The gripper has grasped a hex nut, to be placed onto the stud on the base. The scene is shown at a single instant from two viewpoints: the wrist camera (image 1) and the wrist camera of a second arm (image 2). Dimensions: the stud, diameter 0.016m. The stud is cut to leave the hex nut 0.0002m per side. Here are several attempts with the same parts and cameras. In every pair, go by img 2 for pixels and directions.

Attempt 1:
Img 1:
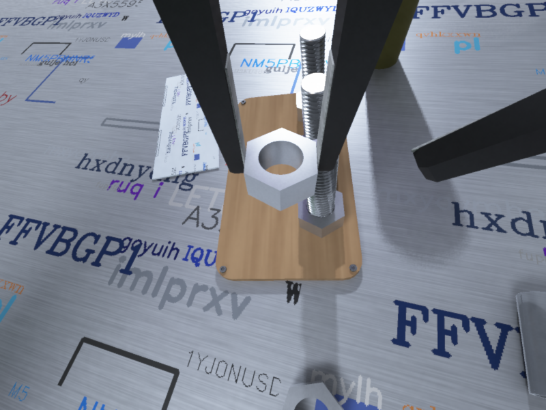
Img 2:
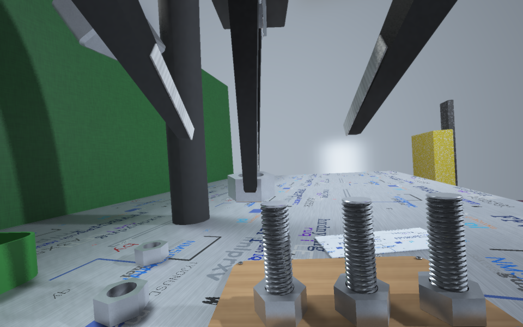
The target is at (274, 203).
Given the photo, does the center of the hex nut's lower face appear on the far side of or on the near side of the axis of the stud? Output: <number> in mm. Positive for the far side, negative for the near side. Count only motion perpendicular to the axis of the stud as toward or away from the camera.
17
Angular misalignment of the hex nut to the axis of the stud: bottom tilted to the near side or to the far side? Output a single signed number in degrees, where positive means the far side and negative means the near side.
7

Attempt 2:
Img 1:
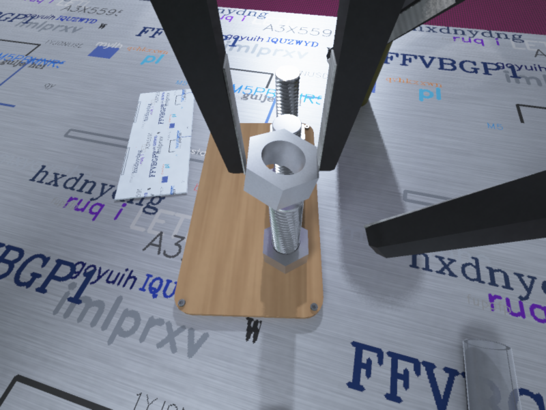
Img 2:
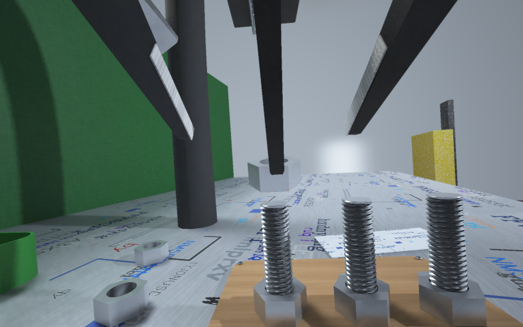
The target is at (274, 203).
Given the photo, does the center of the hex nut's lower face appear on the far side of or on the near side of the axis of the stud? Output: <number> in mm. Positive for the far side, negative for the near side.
4
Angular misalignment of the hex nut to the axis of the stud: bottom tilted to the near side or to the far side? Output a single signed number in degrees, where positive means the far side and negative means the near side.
12

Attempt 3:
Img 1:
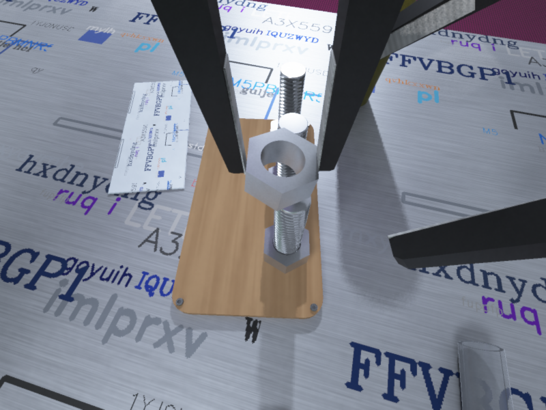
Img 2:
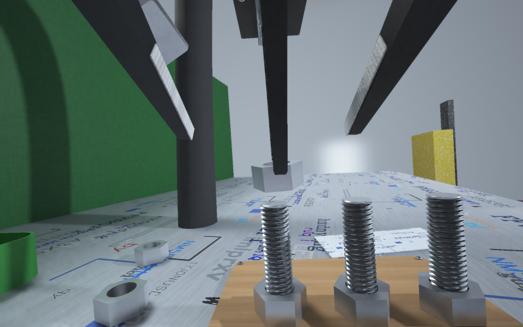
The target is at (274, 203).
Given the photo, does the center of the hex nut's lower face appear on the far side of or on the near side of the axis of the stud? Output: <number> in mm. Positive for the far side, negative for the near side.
7
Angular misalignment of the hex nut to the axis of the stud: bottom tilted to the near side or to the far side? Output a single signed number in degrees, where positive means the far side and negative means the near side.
7

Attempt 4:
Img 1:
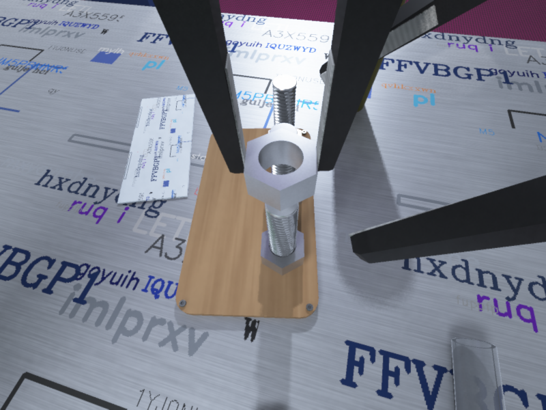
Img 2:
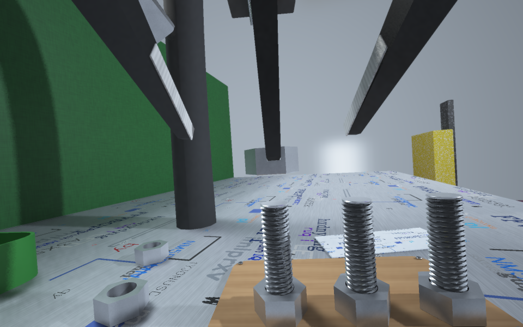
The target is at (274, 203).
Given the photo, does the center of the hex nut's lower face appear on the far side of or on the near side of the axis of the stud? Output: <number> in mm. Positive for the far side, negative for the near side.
0
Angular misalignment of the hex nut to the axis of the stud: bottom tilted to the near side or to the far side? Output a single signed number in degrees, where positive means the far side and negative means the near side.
0

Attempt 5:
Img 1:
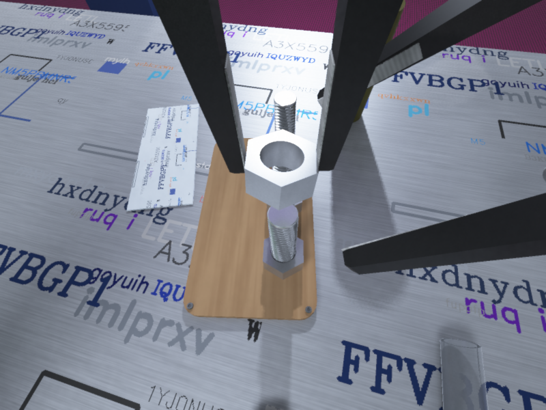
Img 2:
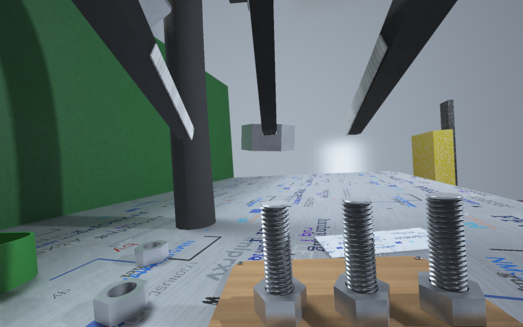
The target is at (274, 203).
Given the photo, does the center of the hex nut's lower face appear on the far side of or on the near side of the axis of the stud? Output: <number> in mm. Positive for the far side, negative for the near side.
1
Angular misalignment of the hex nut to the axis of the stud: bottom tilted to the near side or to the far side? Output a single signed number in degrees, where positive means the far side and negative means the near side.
5

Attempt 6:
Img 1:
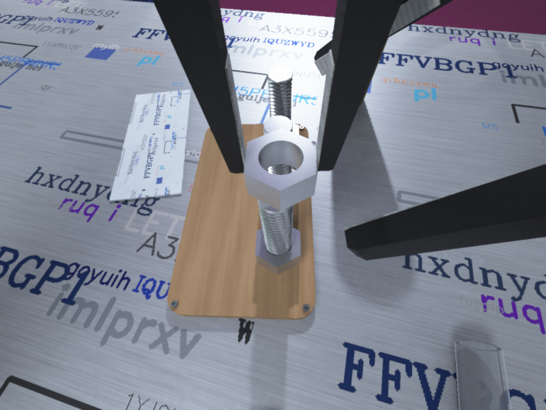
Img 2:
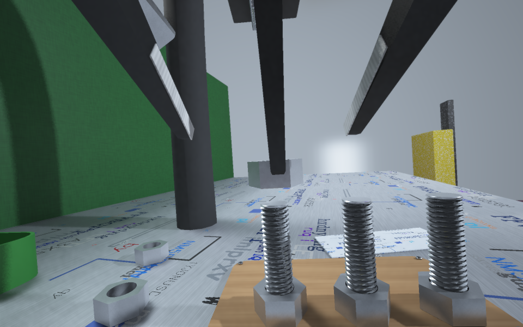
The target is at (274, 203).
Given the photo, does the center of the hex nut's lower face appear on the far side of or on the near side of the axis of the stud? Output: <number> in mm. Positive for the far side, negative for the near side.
-3
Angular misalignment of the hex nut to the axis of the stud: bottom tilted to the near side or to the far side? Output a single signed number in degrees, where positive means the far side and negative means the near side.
0
